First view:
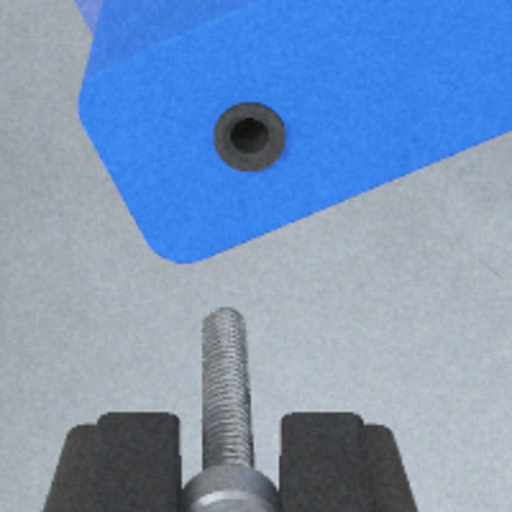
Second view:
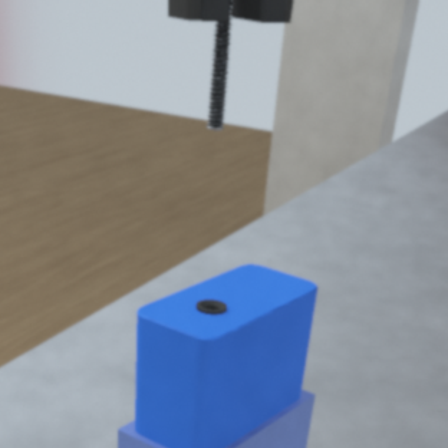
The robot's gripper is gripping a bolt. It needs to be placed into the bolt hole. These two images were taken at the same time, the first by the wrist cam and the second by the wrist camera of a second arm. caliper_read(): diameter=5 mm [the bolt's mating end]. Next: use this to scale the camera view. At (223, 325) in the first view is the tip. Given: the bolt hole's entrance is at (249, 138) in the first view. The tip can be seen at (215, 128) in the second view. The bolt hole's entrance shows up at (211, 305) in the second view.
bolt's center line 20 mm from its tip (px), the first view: (226, 423)
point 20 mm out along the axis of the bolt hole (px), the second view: (216, 243)
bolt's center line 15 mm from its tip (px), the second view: (219, 68)
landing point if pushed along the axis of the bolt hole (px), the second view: (202, 306)
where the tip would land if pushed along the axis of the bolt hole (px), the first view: (225, 140)
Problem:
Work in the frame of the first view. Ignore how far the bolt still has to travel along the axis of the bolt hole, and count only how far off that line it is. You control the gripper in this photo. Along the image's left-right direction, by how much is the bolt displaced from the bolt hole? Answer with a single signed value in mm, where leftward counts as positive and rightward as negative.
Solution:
+3.5 mm
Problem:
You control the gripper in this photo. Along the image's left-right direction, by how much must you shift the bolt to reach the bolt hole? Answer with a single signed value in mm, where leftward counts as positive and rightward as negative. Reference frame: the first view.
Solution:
-3.5 mm
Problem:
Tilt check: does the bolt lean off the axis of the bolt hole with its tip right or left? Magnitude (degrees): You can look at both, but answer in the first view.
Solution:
left, 1°
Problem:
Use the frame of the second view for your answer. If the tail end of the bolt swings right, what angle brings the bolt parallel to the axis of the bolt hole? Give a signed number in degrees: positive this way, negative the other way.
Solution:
-1
